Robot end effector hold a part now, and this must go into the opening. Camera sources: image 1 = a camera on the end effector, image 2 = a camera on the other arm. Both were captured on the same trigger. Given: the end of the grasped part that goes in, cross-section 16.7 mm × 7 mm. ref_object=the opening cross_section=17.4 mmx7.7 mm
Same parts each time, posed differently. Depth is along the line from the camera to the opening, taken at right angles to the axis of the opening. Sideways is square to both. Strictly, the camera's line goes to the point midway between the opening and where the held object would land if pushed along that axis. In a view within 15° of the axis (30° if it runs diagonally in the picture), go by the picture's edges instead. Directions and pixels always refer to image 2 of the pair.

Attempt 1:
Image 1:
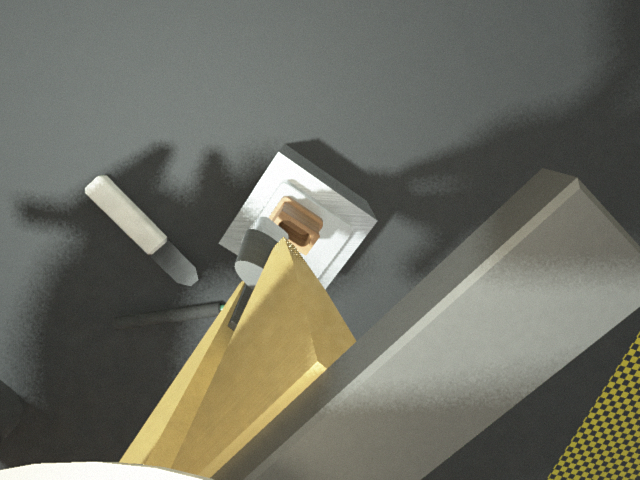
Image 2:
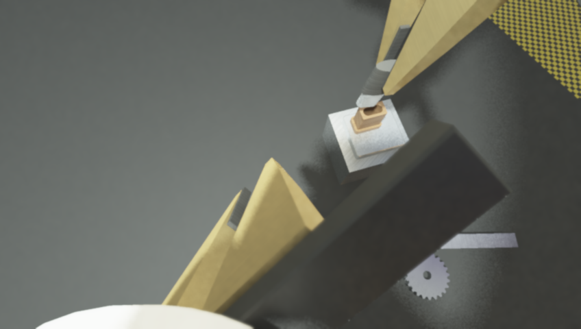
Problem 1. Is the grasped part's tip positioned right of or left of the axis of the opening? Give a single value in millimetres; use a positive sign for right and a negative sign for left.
-7.7
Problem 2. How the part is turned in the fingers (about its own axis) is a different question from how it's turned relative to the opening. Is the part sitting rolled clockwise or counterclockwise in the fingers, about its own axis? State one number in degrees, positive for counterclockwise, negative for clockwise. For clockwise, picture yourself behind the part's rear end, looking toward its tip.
+0.1
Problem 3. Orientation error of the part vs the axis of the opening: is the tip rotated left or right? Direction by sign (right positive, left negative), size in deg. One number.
-4.9
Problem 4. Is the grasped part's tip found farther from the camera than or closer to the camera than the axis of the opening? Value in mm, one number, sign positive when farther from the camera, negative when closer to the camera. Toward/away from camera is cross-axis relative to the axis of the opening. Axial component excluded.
-7.7
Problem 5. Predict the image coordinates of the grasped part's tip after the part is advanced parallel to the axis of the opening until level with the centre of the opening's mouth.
(361, 112)

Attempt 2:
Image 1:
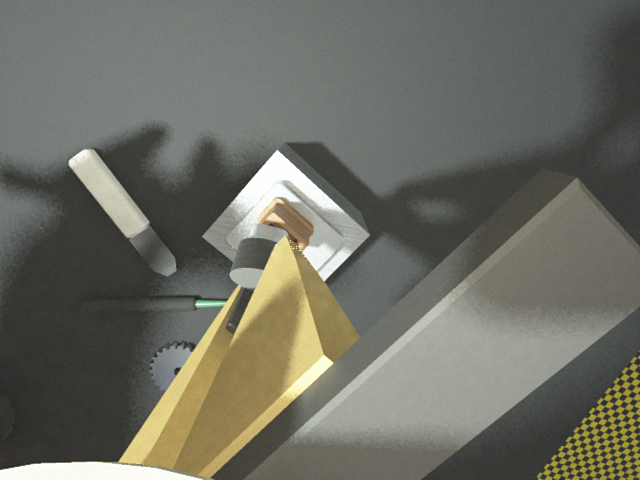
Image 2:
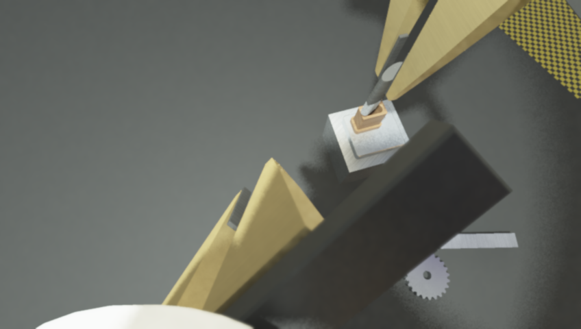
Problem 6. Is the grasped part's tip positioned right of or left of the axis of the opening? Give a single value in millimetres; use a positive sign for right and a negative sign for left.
-3.9
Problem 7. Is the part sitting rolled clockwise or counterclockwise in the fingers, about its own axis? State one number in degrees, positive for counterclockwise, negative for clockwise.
+25.4
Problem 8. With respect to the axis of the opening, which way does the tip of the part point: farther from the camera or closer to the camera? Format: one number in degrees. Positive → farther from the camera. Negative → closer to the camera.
-3.4
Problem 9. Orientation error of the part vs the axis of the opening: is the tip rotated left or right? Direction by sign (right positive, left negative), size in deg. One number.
-3.0
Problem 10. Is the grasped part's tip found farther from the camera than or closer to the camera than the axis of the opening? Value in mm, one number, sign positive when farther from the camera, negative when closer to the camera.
-4.9
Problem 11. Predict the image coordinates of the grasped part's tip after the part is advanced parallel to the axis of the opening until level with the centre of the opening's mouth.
(366, 112)
